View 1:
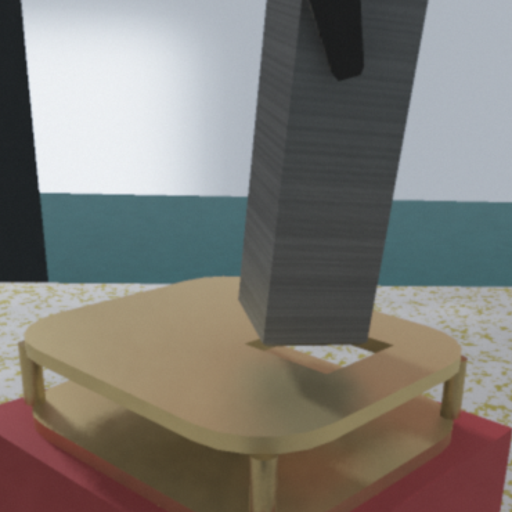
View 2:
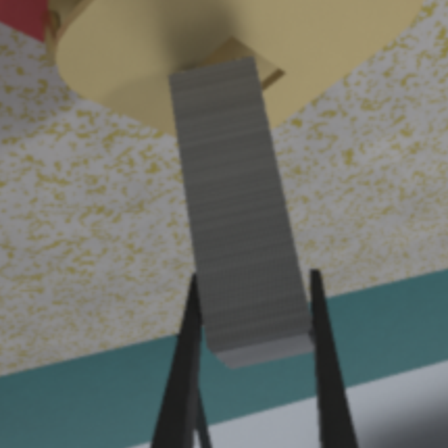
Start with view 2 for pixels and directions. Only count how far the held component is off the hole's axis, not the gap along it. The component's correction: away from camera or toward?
Away from the camera.
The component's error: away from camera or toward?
Toward the camera.
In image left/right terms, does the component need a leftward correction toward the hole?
No
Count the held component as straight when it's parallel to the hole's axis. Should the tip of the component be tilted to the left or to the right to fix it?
The tip should be tilted to the left.
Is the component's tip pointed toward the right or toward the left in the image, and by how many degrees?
Toward the right, 6°
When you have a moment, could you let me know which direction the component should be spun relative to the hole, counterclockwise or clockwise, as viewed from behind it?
Counterclockwise
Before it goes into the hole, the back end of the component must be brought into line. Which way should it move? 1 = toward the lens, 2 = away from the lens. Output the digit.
1
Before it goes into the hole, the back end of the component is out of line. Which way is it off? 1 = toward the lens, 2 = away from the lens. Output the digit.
2
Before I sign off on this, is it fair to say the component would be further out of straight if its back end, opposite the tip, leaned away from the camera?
Yes
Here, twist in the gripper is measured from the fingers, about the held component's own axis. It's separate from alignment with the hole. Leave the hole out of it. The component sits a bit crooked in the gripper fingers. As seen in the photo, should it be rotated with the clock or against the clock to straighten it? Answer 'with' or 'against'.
with
